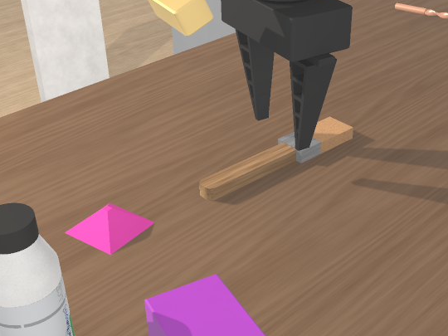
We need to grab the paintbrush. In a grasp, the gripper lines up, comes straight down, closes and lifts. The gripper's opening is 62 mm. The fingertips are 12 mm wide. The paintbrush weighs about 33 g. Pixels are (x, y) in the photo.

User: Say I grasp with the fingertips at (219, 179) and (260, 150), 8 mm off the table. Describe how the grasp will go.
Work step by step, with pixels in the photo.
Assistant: Way in: a finger hits the paintbrush at (214, 174).
Answer: A finger hits the paintbrush on the way in.
